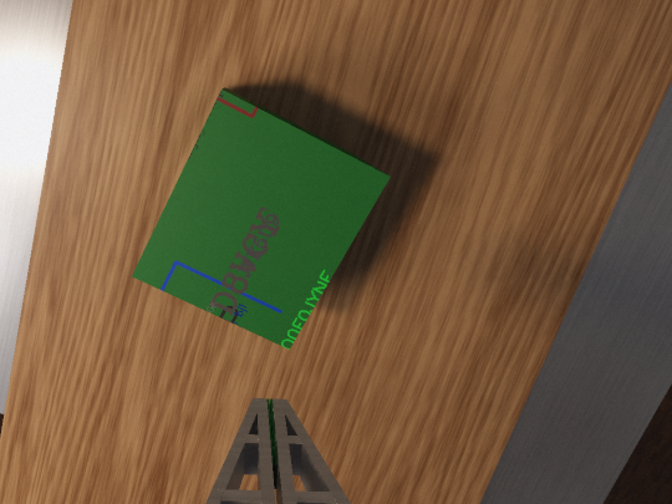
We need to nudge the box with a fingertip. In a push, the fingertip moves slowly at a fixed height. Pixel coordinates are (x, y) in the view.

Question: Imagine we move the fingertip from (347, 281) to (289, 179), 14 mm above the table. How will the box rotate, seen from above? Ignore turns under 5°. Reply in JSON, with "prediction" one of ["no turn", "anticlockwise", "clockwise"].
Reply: {"prediction": "anticlockwise"}
